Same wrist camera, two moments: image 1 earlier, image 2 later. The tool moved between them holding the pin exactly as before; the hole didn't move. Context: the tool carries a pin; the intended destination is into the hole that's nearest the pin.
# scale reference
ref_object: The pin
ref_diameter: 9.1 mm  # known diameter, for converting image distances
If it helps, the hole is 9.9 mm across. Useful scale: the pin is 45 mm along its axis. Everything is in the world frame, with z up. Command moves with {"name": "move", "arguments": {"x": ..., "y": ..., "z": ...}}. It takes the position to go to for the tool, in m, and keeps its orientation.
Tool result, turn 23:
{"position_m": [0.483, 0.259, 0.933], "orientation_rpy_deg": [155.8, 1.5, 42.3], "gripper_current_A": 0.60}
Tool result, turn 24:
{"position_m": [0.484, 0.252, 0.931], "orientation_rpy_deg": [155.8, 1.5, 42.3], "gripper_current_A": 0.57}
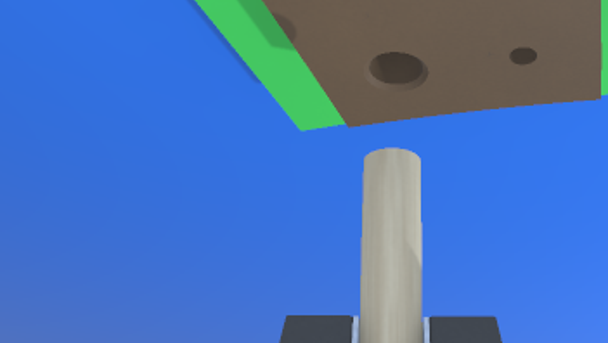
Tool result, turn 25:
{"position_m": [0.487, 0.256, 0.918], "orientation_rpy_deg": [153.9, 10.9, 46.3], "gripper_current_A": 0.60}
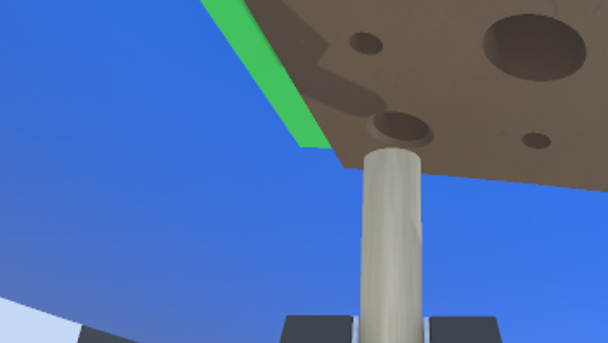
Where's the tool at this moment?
[0.487, 0.256, 0.918]
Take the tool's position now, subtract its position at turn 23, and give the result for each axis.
[0.004, -0.003, -0.015]
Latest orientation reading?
[153.9, 10.9, 46.3]
